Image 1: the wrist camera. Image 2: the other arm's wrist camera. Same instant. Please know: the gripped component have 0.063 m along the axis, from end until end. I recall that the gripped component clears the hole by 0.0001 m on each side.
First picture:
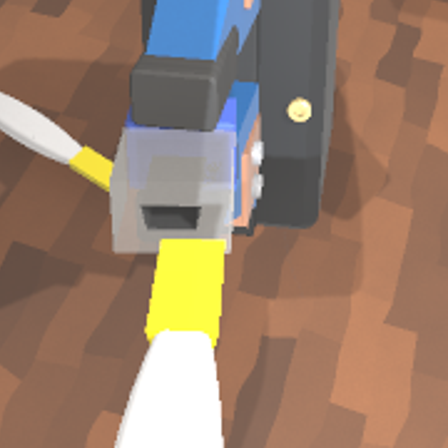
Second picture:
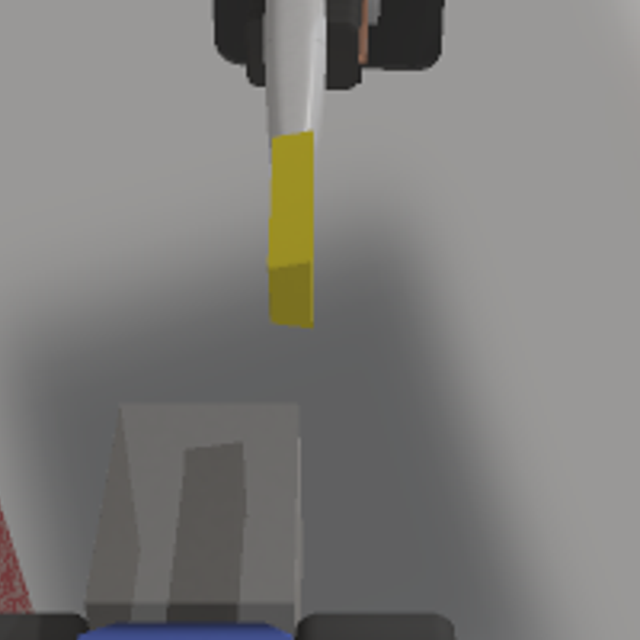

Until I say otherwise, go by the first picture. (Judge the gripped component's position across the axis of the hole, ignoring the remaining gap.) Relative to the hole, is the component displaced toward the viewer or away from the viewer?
Toward the viewer

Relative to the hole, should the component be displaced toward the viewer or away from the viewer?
Away from the viewer

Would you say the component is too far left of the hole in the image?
No

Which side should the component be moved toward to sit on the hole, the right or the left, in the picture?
left
